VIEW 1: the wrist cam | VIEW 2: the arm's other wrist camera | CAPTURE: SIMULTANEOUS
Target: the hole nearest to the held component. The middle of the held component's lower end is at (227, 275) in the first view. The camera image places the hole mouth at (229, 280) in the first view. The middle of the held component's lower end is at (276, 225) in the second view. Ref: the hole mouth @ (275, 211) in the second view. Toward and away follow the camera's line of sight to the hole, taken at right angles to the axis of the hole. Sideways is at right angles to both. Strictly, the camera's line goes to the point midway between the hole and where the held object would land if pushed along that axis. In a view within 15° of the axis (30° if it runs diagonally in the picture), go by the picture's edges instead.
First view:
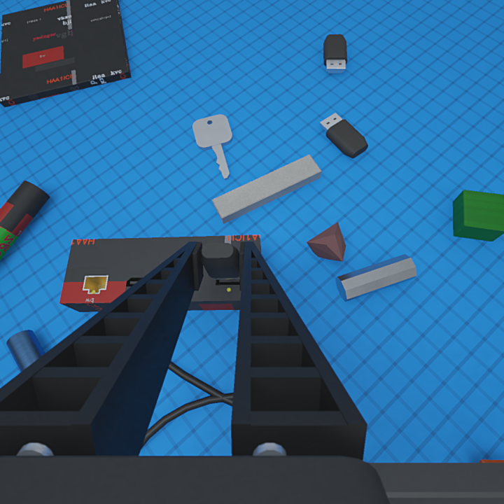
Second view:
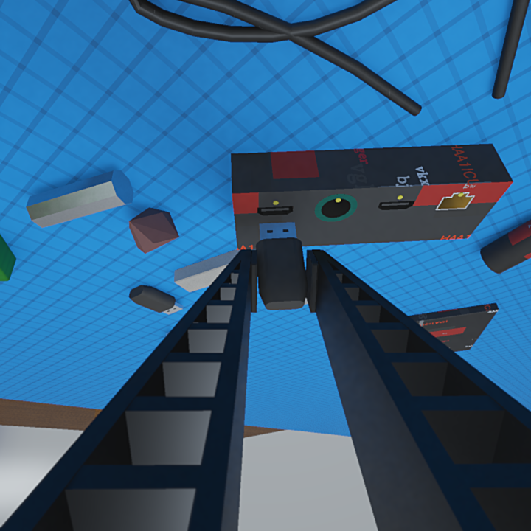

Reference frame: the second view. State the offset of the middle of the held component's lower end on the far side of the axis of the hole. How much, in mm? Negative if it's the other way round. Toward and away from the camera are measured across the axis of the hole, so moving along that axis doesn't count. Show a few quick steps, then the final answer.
The second view: tip at (276, 225), hole at (275, 211)
The first view: tip at (227, 275), hole at (229, 280)
Let g be the gap along the axis, d the offset away from the second view's camera, and s the offset to the right in the second view
s ≈ 0.0 mm
In the second view it looks 5.9 mm out along the axis: 0.77 g + 0.63 d = 5.9
In the first view it looks 2.7 mm out along the axis: 0.32 g + 0.91 d + 0.27 s = 2.7
Solving: g = 7.3 mm, d = 0.4 mm
Final answer: 0.4
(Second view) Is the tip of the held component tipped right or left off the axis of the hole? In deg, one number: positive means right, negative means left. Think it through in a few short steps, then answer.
Tip at (276, 225)
30 mm back along its center line: (283, 292)
If it were straight, that would be at (283, 292)
The difference has a component of 0.0 px left
At about 2.79 px/mm, that's 0.0 / 2.79 = 0.0 mm
Its tail end leans asin(0.0 / 30) = 0° that way
Final answer: 0
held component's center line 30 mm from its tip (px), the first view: (219, 254)
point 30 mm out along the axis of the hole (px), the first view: (221, 261)
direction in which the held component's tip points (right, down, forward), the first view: [0.06, 0.38, 0.92]
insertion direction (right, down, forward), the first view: [0.06, 0.38, 0.92]
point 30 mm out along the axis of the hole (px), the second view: (281, 274)
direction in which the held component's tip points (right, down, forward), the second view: [-0.07, -0.85, 0.52]
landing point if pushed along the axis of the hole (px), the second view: (275, 211)
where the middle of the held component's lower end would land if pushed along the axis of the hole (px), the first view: (229, 279)
